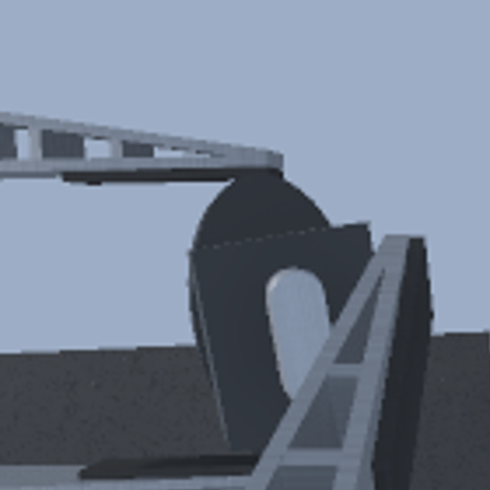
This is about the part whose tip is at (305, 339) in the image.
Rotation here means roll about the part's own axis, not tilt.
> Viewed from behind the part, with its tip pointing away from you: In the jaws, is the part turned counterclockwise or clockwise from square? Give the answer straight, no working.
Clockwise
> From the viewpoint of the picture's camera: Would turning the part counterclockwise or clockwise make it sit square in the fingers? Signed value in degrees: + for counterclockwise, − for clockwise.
-8.0
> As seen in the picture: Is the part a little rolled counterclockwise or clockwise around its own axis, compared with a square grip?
Counterclockwise
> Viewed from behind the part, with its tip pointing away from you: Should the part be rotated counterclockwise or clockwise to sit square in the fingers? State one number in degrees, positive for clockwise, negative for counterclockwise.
-8.0
